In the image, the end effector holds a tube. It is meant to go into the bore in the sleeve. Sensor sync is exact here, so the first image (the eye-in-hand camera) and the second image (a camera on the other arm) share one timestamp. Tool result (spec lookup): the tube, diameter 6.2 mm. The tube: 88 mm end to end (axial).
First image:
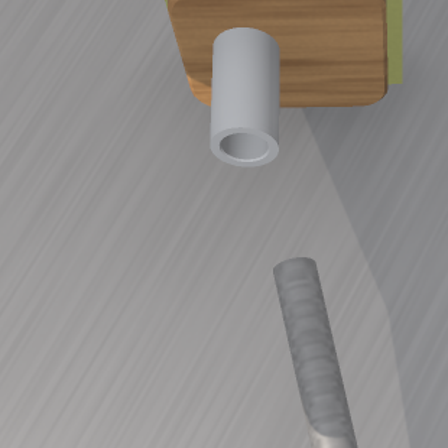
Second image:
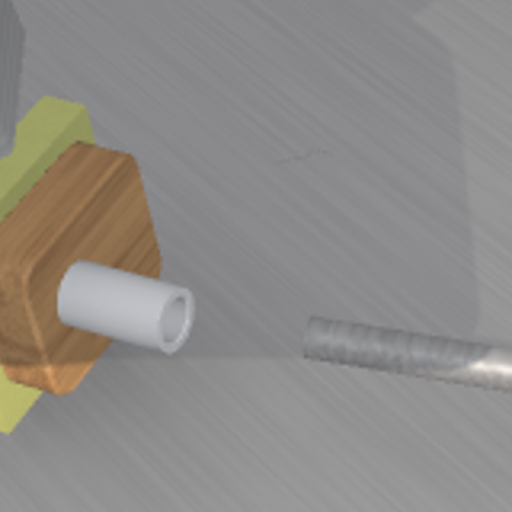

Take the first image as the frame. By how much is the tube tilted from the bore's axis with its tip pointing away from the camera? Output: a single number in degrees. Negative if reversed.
-2.9

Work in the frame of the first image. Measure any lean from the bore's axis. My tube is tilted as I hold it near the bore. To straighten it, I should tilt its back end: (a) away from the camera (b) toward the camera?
b

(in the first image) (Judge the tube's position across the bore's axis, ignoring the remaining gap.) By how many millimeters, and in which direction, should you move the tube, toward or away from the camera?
2.8 mm toward the camera

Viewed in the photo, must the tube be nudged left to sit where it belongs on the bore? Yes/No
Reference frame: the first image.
Yes

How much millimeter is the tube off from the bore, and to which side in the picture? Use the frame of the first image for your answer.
7.2 mm to the right

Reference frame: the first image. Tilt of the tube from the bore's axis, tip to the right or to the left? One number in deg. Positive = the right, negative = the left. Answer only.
-11.9
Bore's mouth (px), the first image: (244, 147)
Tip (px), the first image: (294, 267)
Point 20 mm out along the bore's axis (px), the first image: (241, 274)
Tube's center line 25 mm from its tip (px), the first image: (331, 433)
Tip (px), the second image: (309, 337)
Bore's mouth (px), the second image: (176, 320)
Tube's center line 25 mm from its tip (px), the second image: (480, 365)
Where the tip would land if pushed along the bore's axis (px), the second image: (204, 308)
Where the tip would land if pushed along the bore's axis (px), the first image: (295, 161)

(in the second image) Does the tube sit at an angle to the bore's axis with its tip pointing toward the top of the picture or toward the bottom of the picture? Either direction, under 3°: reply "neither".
Down

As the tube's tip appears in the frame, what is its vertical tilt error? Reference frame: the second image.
Tip tilted down
